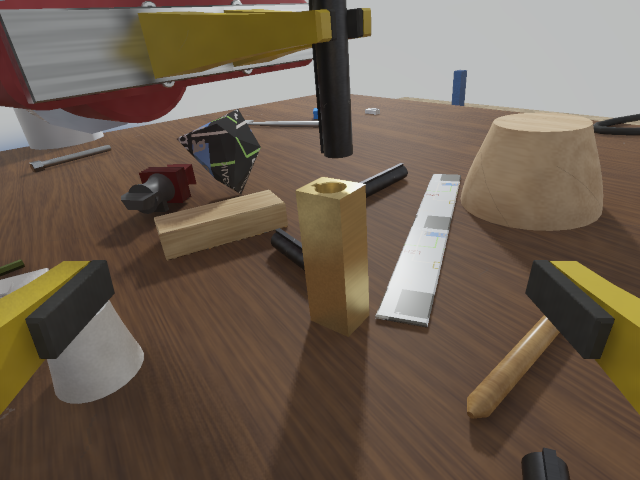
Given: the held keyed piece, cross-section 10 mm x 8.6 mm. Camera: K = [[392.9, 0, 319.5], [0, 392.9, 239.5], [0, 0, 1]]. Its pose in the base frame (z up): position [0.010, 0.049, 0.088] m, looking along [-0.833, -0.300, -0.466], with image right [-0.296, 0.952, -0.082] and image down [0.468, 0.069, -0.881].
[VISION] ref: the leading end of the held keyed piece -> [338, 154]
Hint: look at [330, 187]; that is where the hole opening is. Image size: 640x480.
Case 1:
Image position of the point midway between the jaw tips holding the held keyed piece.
[348, 23]
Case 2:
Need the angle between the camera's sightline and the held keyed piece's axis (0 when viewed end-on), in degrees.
74
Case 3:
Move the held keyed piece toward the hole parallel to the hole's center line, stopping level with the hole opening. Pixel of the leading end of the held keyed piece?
[340, 178]
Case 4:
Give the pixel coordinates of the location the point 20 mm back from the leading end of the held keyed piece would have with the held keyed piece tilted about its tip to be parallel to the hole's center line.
[334, 81]
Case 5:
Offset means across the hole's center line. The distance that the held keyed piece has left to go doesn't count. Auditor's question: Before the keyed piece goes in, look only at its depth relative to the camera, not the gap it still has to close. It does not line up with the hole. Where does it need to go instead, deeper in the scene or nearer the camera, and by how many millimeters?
Nearer the camera, 6.8 mm
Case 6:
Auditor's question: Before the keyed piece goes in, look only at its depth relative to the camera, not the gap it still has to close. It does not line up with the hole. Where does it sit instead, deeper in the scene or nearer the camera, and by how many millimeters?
Deeper in the scene, 6.8 mm
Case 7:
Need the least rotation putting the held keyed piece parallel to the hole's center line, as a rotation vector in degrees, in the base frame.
[0, 0, 0]
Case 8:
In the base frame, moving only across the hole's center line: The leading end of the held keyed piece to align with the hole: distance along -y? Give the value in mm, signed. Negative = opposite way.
1.0
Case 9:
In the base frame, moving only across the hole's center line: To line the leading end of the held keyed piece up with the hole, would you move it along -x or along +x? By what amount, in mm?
7.4 mm +x
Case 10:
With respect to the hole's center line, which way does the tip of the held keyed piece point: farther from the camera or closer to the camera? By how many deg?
0°
